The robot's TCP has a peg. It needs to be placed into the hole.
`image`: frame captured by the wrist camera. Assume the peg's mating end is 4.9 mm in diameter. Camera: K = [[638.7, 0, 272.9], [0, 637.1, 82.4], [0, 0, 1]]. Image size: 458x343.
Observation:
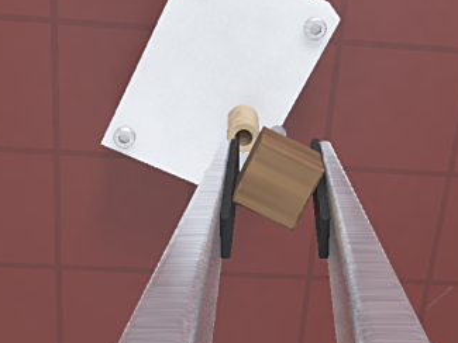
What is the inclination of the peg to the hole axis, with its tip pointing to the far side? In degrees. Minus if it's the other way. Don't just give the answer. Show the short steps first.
If it were straight, the peg would be seen about 24° from end-on
It's seen about 12° from end-on
Its back end leans 24 - 12 = 12° to the near side, so its tip points to the far side
Answer: 12

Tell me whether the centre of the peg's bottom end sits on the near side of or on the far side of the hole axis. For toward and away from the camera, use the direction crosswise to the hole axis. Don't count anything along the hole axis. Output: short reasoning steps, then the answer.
Tip at [277, 133], hole at [243, 137]
Gap along the axis ≈ 5.2 mm
Pushed straight in, it lands at [275, 126]
Its miss has a component of 7.8 px to the near side
Scale that way ≈ 3.26 px/mm
Offset = 7.8 / 3.26 = 2.4 mm
Answer: near side

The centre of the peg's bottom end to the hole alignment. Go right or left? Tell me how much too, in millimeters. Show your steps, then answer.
Tip at [277, 133], hole at [243, 137]
Gap along the axis ≈ 5.2 mm
Pushed straight in, it lands at [275, 126]
Its miss has a component of 33.1 px right
Scale that way ≈ 3.55 px/mm
Offset = 33.1 / 3.55 = 9.3 mm
Answer: left, 9.3 mm

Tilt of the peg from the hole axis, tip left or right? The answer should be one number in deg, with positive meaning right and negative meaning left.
3
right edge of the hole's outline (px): [252, 136]
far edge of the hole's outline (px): [244, 146]
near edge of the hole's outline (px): [242, 129]
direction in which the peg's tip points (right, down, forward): [0.00, -0.12, 0.99]
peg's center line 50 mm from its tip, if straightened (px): [293, 233]
